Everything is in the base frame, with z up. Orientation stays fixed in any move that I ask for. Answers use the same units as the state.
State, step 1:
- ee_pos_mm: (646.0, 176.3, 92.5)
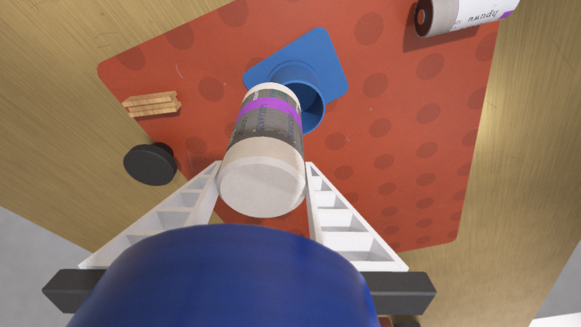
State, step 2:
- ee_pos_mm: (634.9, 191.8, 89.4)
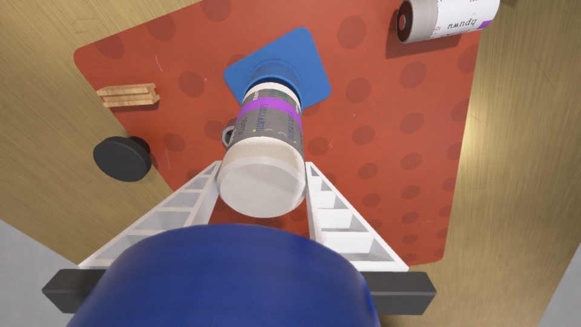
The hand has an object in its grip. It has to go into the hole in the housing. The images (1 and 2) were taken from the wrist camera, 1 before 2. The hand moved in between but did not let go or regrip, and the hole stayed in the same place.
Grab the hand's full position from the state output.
(634.9, 191.8, 89.4)

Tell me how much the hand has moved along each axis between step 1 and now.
(-11.1, 15.5, -3.1)
